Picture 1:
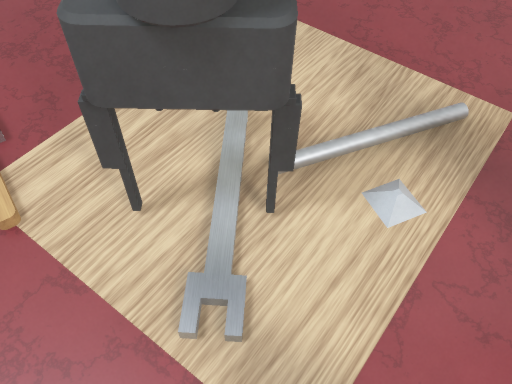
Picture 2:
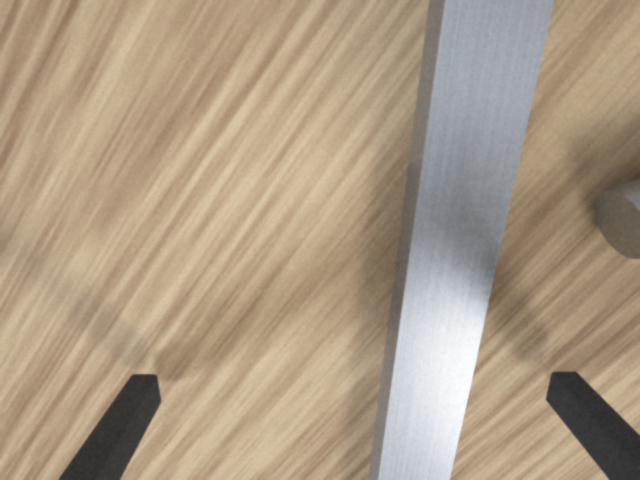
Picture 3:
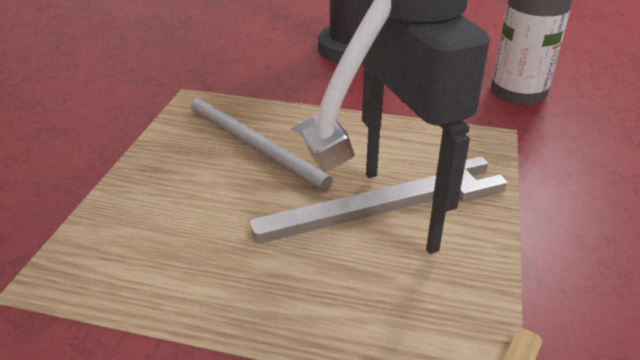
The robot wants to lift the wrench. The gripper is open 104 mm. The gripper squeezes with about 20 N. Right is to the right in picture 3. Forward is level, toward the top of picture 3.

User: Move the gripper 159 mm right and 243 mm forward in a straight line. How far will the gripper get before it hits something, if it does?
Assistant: About 81 mm
